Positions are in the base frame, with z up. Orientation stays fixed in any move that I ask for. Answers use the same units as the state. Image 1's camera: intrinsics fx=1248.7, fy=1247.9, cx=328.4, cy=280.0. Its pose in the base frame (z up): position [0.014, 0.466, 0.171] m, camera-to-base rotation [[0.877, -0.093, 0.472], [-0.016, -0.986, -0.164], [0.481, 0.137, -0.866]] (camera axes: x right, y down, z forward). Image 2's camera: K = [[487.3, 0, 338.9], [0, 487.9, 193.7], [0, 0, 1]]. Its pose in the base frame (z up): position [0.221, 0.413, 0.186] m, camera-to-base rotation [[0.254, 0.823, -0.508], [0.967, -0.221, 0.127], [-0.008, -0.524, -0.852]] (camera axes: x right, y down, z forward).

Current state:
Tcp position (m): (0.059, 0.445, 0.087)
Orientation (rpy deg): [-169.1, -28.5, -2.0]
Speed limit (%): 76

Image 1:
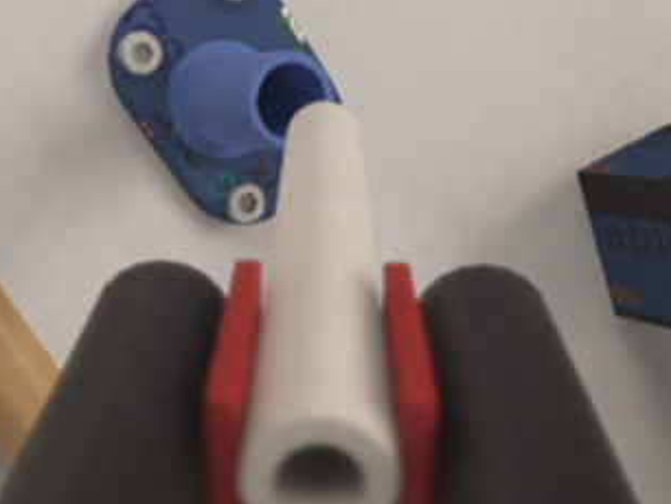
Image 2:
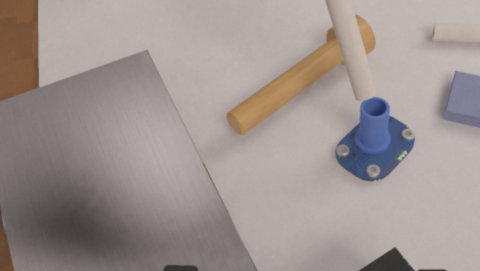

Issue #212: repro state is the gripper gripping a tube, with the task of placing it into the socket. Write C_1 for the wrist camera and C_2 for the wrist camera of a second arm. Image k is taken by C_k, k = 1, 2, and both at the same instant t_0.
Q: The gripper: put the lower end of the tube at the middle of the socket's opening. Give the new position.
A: (0.059, 0.449, 0.078)
